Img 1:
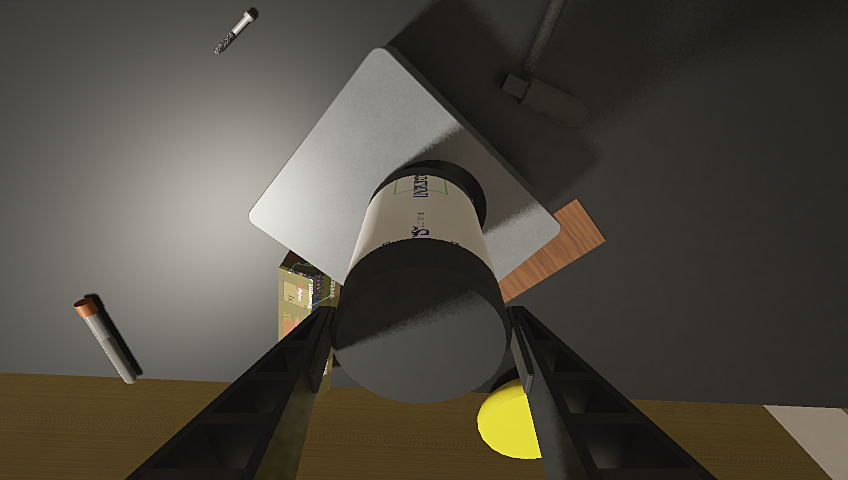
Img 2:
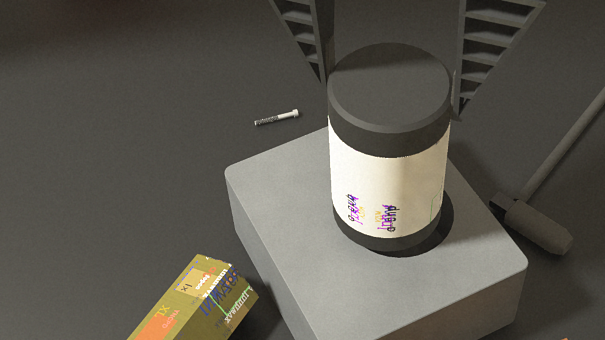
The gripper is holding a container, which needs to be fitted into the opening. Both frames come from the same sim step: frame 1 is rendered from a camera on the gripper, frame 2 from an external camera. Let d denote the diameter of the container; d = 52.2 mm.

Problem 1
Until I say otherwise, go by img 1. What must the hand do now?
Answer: Move the container 5.7 mm right and 1.4 mm to the near side. Then push it straight in.
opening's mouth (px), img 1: (432, 212)
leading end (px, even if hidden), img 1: (421, 217)
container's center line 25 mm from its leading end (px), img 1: (421, 242)
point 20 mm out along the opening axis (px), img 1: (433, 231)
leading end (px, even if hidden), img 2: (386, 209)
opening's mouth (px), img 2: (398, 212)
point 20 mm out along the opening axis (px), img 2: (399, 186)
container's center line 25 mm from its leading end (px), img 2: (387, 176)
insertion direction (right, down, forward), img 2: [0.05, 0.63, 0.77]
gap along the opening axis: 2.0 mm
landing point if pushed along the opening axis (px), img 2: (386, 211)
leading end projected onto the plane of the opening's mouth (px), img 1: (421, 215)

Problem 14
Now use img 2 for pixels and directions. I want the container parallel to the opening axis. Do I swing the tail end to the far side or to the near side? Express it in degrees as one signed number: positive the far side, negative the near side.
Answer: 0
